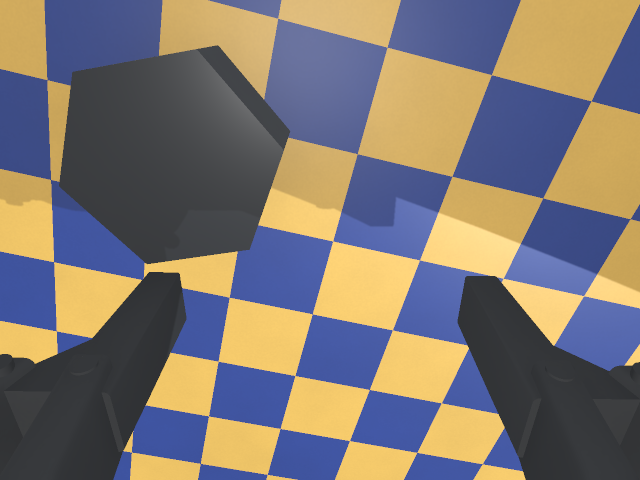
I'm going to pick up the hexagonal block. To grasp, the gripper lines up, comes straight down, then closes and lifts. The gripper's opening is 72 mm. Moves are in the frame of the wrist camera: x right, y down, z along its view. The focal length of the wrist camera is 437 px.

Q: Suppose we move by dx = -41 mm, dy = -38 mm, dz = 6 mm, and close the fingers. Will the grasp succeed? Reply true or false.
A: true

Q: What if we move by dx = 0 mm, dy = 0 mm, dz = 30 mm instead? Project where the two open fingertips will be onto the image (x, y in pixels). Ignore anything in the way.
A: [212, 285] and [431, 287]

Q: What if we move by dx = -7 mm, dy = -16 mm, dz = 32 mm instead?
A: [192, 236] and [409, 238]
